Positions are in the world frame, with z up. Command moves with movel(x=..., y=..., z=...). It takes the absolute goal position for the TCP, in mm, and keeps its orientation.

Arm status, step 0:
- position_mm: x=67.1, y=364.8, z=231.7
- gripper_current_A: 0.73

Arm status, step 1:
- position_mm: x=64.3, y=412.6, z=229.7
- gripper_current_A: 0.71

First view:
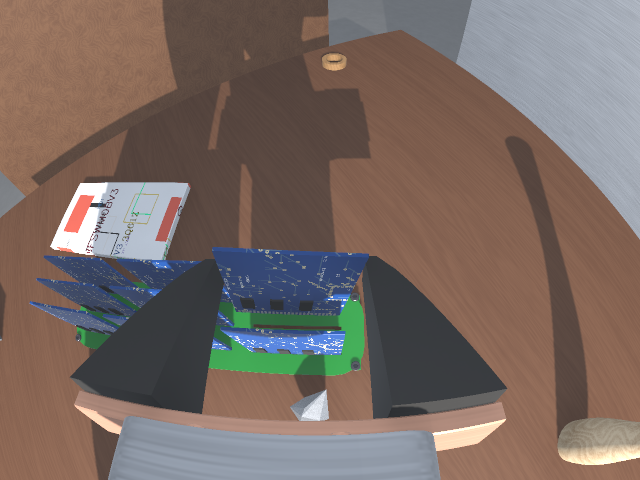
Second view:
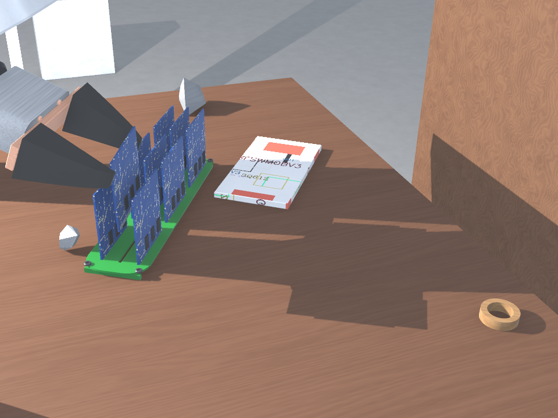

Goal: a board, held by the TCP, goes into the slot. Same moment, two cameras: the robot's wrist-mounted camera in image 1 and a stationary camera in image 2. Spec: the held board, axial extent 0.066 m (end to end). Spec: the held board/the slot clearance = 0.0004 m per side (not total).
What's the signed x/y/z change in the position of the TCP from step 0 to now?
x=-2.8, y=47.8, z=-2.0
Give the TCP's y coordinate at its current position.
412.6 mm
